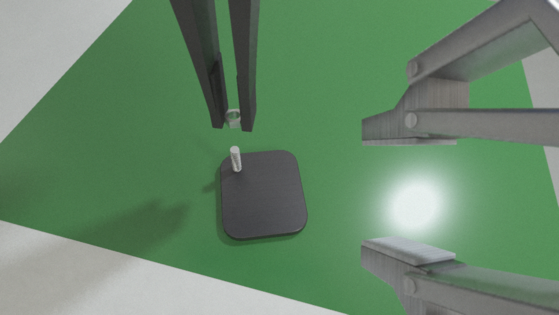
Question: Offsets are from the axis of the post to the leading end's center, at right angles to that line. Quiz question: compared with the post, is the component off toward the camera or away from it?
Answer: Toward it
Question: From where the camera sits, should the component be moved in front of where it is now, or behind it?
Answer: behind
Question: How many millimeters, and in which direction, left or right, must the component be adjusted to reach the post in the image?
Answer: 2 mm, left
